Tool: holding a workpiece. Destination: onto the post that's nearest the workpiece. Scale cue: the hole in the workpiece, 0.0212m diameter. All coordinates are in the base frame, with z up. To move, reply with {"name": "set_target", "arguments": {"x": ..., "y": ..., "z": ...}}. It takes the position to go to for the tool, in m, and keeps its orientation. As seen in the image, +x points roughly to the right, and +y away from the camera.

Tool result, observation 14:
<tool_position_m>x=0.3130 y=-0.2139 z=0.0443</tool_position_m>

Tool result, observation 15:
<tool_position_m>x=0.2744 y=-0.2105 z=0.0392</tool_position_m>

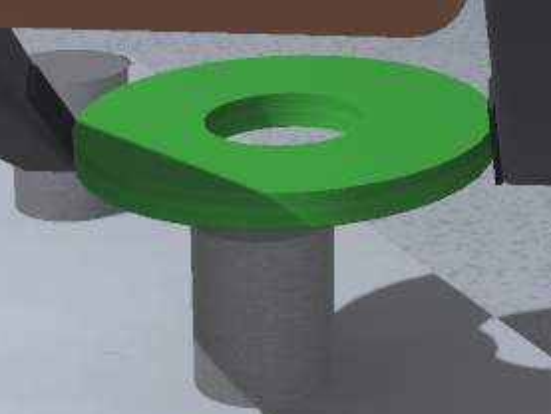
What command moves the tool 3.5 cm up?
{"name": "set_target", "arguments": {"x": 0.2744, "y": -0.2105, "z": 0.0742}}
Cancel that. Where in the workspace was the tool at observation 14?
x=0.3130 y=-0.2139 z=0.0443
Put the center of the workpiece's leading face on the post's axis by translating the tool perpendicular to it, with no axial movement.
{"name": "set_target", "arguments": {"x": 0.2709, "y": -0.2075, "z": 0.0392}}
